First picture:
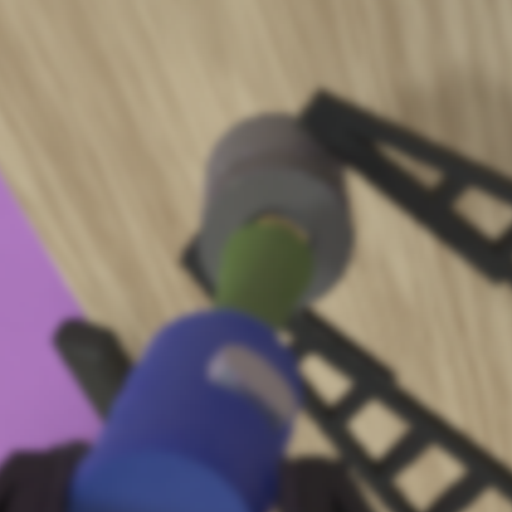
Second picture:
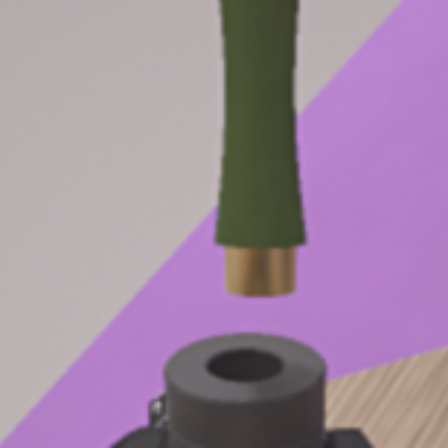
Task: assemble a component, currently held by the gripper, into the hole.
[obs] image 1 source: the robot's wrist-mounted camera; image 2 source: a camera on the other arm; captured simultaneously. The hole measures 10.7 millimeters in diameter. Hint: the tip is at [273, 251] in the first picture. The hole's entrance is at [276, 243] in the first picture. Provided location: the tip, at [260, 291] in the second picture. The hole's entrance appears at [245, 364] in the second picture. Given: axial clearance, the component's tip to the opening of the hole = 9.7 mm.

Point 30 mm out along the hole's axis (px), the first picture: [280, 345]
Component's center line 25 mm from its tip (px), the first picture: [247, 316]
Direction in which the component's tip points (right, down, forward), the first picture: [0.16, -0.44, 0.88]
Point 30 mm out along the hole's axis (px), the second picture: [239, 138]
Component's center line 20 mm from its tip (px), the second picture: [260, 134]
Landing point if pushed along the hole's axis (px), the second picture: [261, 356]
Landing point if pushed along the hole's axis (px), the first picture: [272, 222]
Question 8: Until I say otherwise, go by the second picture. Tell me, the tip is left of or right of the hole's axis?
Right
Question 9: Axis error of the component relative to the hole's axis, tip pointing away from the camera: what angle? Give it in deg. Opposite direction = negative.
-10
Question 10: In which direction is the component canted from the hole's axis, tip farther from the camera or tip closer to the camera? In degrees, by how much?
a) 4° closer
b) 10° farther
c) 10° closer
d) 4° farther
c
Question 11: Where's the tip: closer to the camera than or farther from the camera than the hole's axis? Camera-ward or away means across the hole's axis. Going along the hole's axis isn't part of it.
Farther
